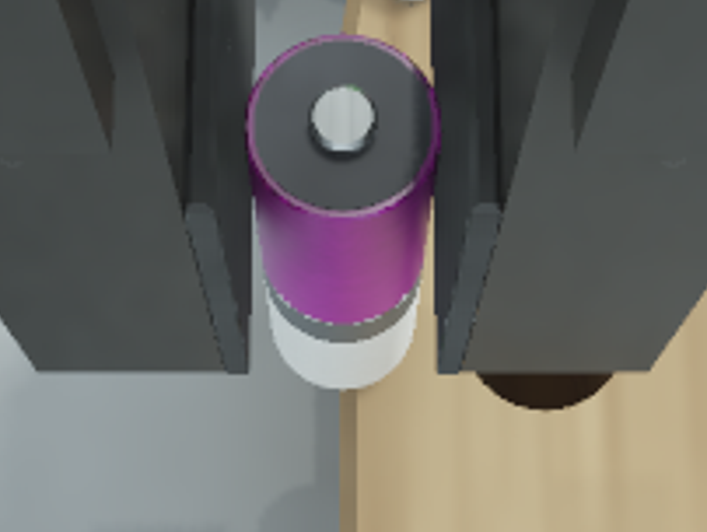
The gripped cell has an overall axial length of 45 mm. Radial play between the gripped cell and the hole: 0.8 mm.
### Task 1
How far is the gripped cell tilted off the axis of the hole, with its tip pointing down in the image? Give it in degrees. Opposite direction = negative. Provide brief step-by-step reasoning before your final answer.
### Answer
Tip at (342, 320)
30 mm back along its center line: (342, 201)
If it were straight, that would be at (343, 203)
The difference has a component of 1.7 px up in the image
At about 16.16 px/mm, that's 1.7 / 16.16 = 0.1 mm
Its back end leans asin(0.1 / 30) = 0° that way
So: 0
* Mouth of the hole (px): (543, 329)
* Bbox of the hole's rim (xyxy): [461, 250, 625, 409]
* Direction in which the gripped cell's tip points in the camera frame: [0.00, 0.30, 0.95]
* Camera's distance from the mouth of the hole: 14.8 cm
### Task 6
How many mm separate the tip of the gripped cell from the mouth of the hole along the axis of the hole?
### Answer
Unclear from nearly end-on: roughly 0 to 13 mm. A side view would help.
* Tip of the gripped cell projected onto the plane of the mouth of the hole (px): (342, 320)
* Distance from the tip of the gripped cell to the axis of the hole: 14.8 mm
